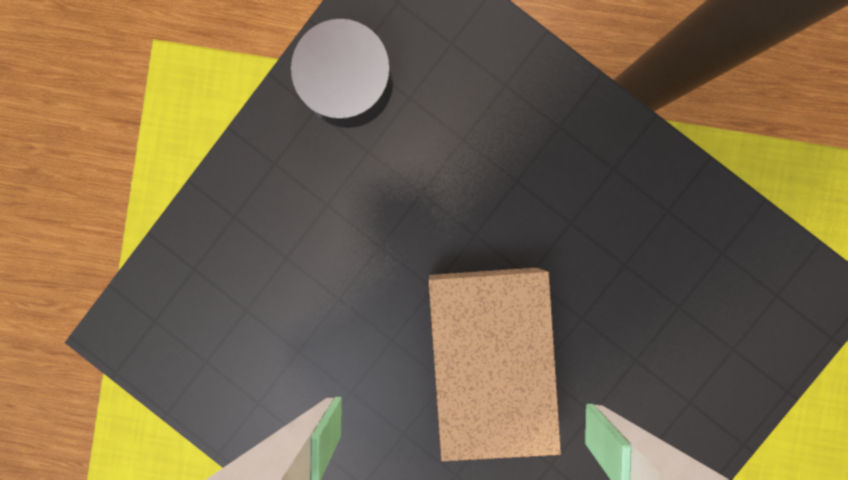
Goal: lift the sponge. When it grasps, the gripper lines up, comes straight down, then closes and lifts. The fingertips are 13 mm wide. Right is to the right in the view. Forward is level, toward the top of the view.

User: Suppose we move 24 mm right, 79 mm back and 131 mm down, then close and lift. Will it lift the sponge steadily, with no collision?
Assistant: No

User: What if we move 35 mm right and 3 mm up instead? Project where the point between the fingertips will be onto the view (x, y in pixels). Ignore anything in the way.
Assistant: (572, 425)

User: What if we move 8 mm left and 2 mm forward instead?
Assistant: (437, 415)

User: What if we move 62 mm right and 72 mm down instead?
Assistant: (579, 358)

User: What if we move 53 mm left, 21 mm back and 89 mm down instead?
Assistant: (354, 386)

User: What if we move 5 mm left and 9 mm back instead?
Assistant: (447, 445)

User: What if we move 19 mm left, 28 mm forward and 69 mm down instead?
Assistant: (415, 302)

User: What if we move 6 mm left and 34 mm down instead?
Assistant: (441, 383)
